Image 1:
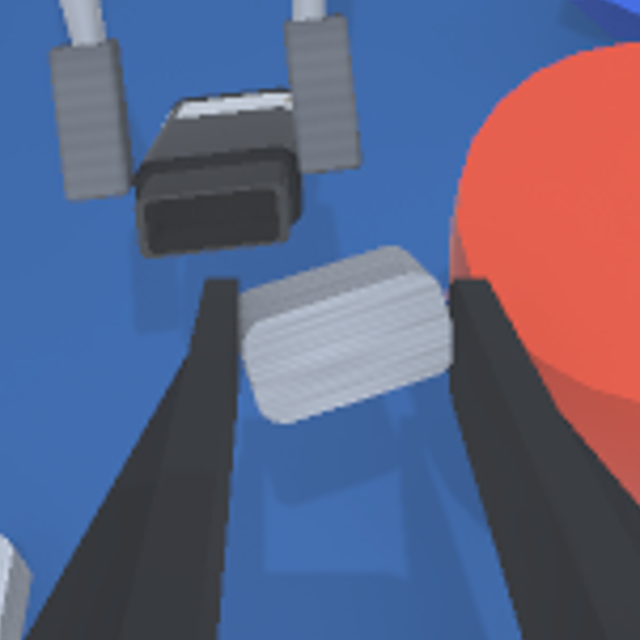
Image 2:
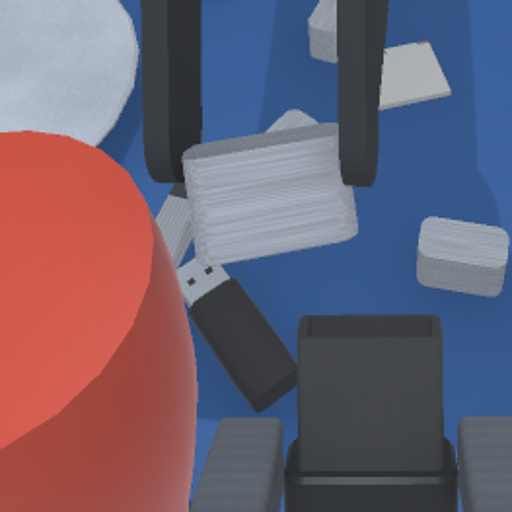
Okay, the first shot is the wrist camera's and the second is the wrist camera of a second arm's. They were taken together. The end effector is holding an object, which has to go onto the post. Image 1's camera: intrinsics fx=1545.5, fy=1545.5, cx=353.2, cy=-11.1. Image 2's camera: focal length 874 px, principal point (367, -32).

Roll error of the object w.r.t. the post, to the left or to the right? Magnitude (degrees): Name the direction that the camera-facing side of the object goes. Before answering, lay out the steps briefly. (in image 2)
Across its leading end, its midline runs from (197, 256) to (356, 227)
Matched to the post, that would run from (199, 252) to (356, 230)
So it's rolled about 9° to the right
Final answer: Right, 9°
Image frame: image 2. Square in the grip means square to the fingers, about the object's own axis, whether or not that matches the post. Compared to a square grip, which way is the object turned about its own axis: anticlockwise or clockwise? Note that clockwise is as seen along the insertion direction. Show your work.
Across its leading end, its midline runs from (197, 256) to (356, 227)
Square in the fingers, that would run from (202, 249) to (356, 233)
So it's rolled about 16° anticlockwise
Final answer: Anticlockwise
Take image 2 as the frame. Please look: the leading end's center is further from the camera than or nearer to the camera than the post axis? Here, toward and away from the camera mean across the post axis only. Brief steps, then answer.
Image 2: leading end at (278, 241), post at (369, 326)
Image 1: leading end at (330, 314), post at (212, 221)
Let g be the gap along the axis, d the offset away from image 2's camera, and s the offset to the right in image 2
s ≈ -12.7 mm
In image 2 it looks 11.6 mm out along the axis: 0.93 g + 0.38 d + 0.02 s = 11.6
In image 1 it looks 7.5 mm out along the axis: 0.21 g + 0.89 d + 0.41 s = 7.5
Solving: g = 7.6 mm, d = 12.5 mm
Final answer: Further
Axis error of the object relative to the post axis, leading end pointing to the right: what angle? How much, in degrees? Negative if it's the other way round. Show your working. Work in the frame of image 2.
Leading end at (278, 241)
10 mm back along its center line: (268, 174)
If it were straight, that would be at (277, 173)
The difference has a component of 9.0 px to the left
At about 6.85 px/mm, that's 9.0 / 6.85 = 1.3 mm
Its rear end leans asin(1.3 / 10) = 7° that way, so its leading end points to the right
Final answer: 7
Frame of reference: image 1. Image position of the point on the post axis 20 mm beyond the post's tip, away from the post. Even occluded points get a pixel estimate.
(202, 257)
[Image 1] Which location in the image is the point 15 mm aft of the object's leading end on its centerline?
(350, 347)
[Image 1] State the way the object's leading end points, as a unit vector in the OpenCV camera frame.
[-0.17, -0.04, 0.99]
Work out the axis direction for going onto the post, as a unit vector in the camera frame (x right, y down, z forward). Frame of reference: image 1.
[-0.04, -0.06, 1.00]
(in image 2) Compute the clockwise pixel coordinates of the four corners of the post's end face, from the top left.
(300, 315), (439, 314), (443, 338), (295, 338)
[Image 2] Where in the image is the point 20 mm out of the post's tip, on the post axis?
(368, 176)
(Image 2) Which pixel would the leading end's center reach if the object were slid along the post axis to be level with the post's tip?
(278, 294)
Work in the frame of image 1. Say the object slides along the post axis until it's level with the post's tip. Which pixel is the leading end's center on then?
(328, 297)
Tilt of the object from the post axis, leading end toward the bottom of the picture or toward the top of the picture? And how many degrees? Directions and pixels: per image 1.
Down, 1°
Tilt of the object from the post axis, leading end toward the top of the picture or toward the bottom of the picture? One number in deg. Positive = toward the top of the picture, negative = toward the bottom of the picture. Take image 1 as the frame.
-1
